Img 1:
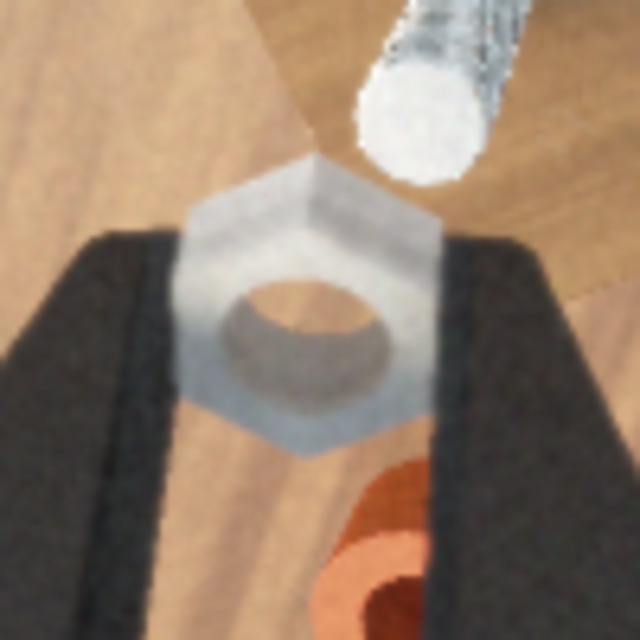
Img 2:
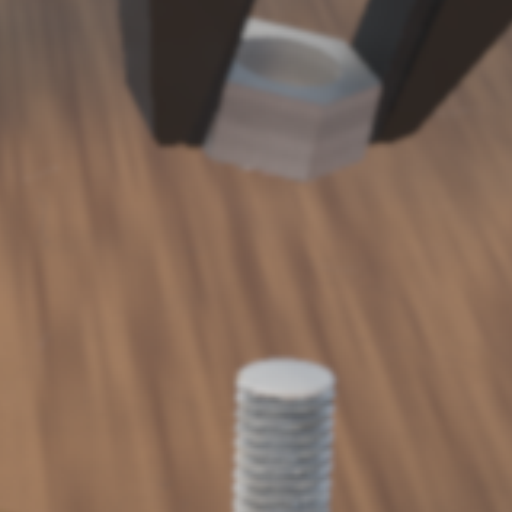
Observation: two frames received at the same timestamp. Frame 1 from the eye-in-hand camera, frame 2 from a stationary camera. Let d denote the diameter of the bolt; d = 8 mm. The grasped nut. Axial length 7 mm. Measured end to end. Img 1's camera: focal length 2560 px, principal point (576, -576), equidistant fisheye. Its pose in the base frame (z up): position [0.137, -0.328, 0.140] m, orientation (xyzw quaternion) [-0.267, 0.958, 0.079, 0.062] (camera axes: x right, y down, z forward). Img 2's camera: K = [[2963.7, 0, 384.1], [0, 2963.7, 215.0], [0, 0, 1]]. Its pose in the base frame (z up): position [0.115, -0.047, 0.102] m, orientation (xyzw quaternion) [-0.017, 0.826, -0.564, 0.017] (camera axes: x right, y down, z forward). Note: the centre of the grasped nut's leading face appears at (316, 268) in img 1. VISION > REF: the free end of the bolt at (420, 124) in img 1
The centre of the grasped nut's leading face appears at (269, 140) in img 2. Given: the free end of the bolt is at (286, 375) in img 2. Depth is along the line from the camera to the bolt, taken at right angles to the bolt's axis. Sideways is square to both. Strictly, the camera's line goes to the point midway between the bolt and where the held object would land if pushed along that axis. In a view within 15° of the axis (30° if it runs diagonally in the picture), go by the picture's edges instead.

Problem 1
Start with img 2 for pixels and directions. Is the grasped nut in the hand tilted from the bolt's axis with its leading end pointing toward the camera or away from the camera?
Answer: Away
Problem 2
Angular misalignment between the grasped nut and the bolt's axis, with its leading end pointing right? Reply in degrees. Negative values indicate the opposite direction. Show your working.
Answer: Leading end at (269, 140)
10 mm back along its center line: (295, 22)
If it were straight, that would be at (273, 13)
The difference has a component of 22.2 px right
At about 13.21 px/mm, that's 22.2 / 13.21 = 1.7 mm
Its rear end leans asin(1.7 / 10) = 10° that way, so its leading end points left
Final answer: -10
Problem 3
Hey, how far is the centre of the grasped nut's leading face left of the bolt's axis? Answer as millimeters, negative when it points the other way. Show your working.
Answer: Leading end at (269, 140), bolt at (286, 375)
Gap along the axis ≈ 19.9 mm
Pushed straight on, it lands at (260, 383)
Its miss has a component of 25.4 px left
Scale that way ≈ 12.62 px/mm
Offset = 25.4 / 12.62 = 2.0 mm
Final answer: 2.0
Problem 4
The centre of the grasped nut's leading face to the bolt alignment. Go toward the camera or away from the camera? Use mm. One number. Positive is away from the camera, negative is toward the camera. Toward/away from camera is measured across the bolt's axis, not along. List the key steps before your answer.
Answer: Img 2: leading end at (269, 140), bolt at (286, 375)
Img 1: leading end at (316, 268), bolt at (420, 124)
Let g be the gap along the axis, d the offset away from img 2's camera, and s the offset to the right in img 2
s ≈ -2.0 mm
In img 2 it looks 18.0 mm out along the axis: 0.94 g + 0.35 d = 18.0
In img 1 it looks 9.0 mm out along the axis: 0.37 g - 0.92 d + 0.09 s = 9.0
Solving: g = 19.9 mm, d = -2.0 mm
Final answer: 2.0
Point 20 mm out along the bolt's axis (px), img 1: (367, 257)
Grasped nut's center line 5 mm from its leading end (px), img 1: (308, 326)
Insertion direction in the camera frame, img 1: [0.08, -0.08, 0.99]
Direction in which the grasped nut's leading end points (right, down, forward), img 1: [0.00, -0.30, 0.96]
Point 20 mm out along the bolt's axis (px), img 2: (295, 133)
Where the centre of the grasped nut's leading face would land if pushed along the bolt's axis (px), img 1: (376, 135)
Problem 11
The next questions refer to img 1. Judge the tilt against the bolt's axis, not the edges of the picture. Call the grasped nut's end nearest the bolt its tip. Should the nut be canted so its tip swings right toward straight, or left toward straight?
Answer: Right
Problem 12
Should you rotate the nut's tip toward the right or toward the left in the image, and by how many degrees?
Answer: Toward the right, 9°
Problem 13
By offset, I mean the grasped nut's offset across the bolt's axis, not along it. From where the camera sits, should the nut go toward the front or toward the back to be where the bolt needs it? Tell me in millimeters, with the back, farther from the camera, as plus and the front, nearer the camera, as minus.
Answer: -1.7 mm
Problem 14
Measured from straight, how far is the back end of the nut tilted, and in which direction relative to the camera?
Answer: 10°, away from the camera
